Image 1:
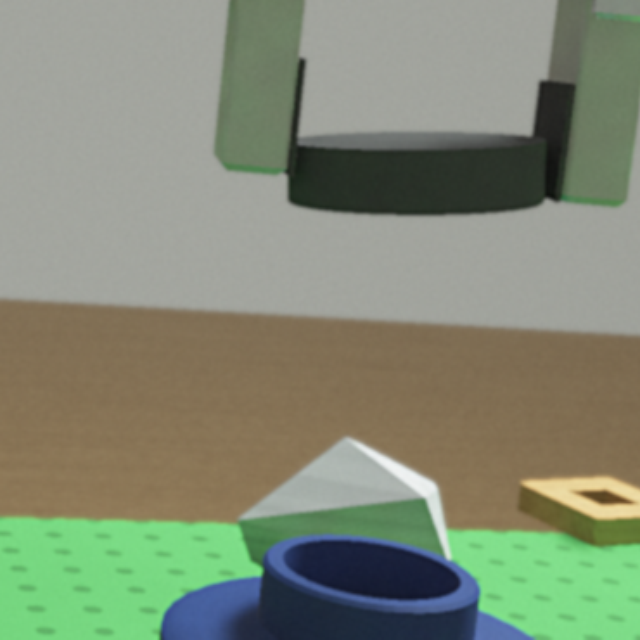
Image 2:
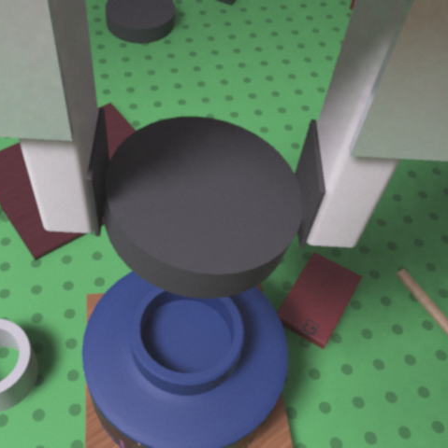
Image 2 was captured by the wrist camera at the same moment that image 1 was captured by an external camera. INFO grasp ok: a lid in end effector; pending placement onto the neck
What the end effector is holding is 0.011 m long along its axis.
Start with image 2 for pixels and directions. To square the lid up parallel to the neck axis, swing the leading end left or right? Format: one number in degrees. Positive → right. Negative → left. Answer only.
6.3

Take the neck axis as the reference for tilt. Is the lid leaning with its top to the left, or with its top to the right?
Top to the right

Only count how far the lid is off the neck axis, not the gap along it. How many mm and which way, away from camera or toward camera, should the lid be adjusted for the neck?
2.3 mm away from the camera.
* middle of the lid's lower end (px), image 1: [414, 201]
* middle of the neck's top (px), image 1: [371, 568]
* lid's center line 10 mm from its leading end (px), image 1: [414, 147]
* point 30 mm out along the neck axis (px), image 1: [389, 414]
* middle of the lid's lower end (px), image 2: [197, 215]
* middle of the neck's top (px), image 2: [187, 327]
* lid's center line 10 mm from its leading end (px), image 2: [204, 191]
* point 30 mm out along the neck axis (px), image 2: [191, 286]
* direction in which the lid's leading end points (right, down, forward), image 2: [-0.14, 0.57, 0.81]
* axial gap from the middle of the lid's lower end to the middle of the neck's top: 70.1 mm
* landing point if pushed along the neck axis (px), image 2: [185, 333]
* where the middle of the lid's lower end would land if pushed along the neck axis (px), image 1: [371, 564]

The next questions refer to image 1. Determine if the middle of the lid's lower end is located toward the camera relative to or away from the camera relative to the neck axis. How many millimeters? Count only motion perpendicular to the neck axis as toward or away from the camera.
away, 2.3 mm
